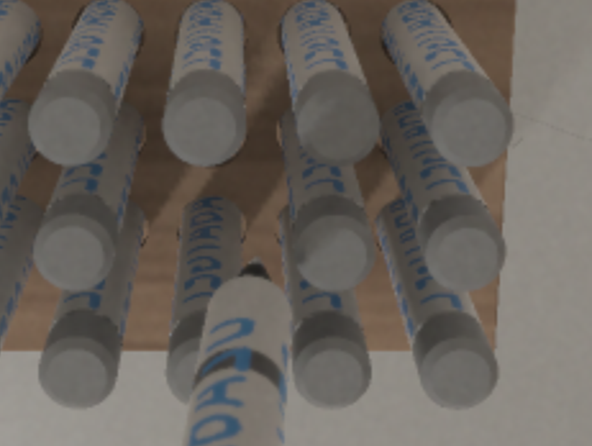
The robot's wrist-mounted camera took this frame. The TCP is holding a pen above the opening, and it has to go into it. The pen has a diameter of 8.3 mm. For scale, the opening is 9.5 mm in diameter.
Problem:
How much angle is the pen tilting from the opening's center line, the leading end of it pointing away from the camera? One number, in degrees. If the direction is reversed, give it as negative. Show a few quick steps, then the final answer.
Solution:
Leading end at x=256, y=260
30 mm back along its center line: x=240, y=380
If it were straight, that would be at x=261, y=374
The difference has a component of 6.8 px further from the camera
At about 10.4 px/mm, that's 6.8 / 10.4 = 0.7 mm
Its back end leans asin(0.7 / 30) = 1° that way, so its leading end points nearer to the camera
=> -1

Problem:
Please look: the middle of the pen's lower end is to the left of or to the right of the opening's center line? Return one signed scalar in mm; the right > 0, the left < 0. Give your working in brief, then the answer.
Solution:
Leading end at x=256, y=260, opening at x=211, y=133
Gap along the axis ≈ 40.4 mm
Pushed straight in, it lands at x=252, y=158
Its miss has a component of 41.0 px to the right
Scale that way ≈ 7.54 px/mm
Offset = 41.0 / 7.54 = 5.4 mm
=> 5.4

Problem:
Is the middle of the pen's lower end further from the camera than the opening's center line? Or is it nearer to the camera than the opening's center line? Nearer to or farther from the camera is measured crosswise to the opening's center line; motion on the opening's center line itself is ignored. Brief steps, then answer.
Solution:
Leading end at x=256, y=260, opening at x=211, y=133
Gap along the axis ≈ 40.4 mm
Pushed straight in, it lands at x=252, y=158
Its miss has a component of 25.1 px further from the camera
Scale that way ≈ 7.28 px/mm
Offset = 25.1 / 7.28 = 3.4 mm
=> Further

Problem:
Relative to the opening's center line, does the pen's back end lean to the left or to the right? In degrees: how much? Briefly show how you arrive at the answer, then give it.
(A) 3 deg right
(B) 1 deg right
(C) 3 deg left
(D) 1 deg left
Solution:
Leading end at x=256, y=260
30 mm back along its center line: x=240, y=380
If it were straight, that would be at x=261, y=374
The difference has a component of 20.7 px to the left
At about 11.32 px/mm, that's 20.7 / 11.32 = 1.8 mm
Its back end leans asin(1.8 / 30) = 3° that way, so its leading end points to the right
=> C

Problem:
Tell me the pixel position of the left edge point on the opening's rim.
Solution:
x=175, y=133

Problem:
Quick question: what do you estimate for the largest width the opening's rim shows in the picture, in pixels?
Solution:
72

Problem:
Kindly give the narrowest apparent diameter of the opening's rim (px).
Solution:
69

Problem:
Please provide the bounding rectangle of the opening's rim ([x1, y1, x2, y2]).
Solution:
[175, 98, 246, 167]

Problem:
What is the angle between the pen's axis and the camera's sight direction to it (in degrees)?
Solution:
21

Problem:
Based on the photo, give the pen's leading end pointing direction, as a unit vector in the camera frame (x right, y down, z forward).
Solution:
[0.05, -0.33, 0.94]
